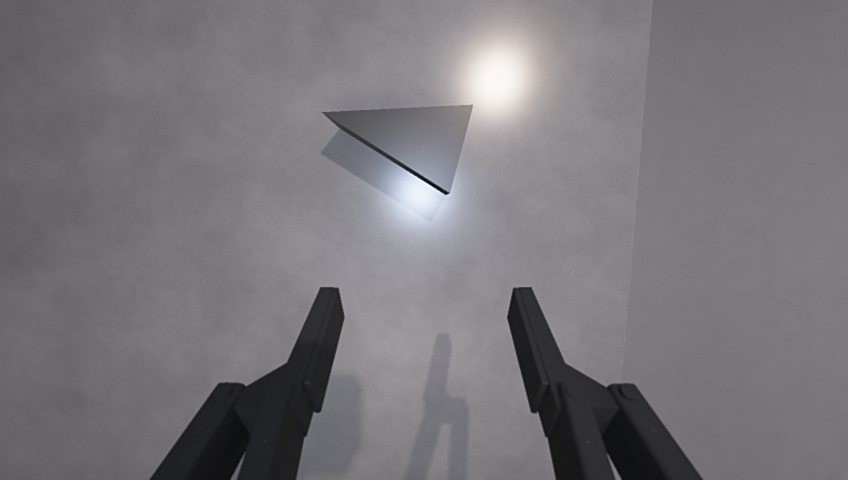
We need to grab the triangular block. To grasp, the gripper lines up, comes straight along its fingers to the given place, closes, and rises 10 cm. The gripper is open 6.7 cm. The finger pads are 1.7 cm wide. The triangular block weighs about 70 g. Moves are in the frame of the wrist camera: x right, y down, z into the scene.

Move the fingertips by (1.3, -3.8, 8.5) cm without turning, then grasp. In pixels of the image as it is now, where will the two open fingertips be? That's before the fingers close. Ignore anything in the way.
(393, 219) and (496, 219)

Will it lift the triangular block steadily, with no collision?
No.

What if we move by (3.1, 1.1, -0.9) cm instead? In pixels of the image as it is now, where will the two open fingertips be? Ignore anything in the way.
(418, 336) and (597, 336)

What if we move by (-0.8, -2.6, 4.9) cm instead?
(348, 238) and (472, 238)

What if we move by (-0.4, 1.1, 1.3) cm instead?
(340, 322) and (492, 323)

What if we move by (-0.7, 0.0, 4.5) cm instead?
(350, 286) and (475, 286)

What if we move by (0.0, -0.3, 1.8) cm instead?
(351, 287) and (499, 287)

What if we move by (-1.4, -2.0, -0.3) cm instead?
(303, 251) and (474, 252)

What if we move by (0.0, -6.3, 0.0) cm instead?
(342, 144) and (509, 144)

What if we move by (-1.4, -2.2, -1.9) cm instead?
(289, 247) and (484, 247)
